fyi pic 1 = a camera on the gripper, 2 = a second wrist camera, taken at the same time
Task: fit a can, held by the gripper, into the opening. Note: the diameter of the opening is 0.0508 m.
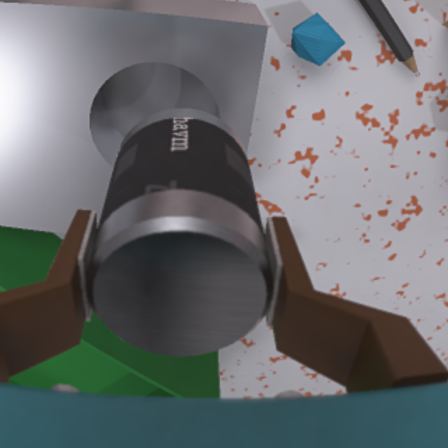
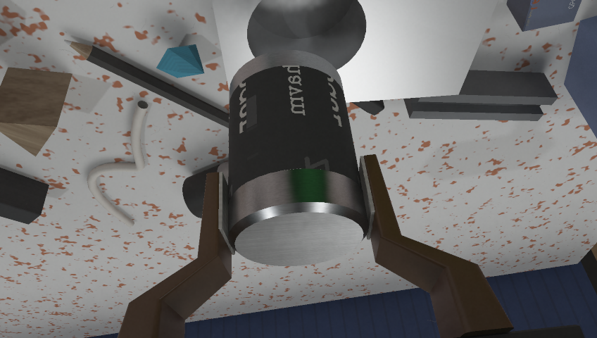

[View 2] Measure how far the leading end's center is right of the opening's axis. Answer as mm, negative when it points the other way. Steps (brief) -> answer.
Leading end at (285, 90), opening at (307, 35)
Gap along the axis ≈ 31.0 mm
Pushed straight in, it lands at (280, 37)
Its miss has a component of 26.4 px left
Scale that way ≈ 2.35 px/mm
Offset = 26.4 / 2.35 = 11.2 mm
=> -11.2
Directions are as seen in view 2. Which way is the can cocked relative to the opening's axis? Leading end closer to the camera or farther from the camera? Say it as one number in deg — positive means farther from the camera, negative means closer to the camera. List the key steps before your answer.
If it were straight, the can would be seen about 45° from end-on
It's seen about 46° from end-on
Its tail end leans 46 - 45 = 1° farther from the camera, so its leading end points closer to the camera
=> -1
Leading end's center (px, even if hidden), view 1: (182, 166)
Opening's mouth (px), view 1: (154, 125)
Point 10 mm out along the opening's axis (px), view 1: (152, 136)
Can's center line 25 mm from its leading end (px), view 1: (181, 208)
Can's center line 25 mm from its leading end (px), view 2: (290, 141)
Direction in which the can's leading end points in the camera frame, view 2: [-0.08, -0.83, 0.55]
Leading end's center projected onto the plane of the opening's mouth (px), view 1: (183, 127)
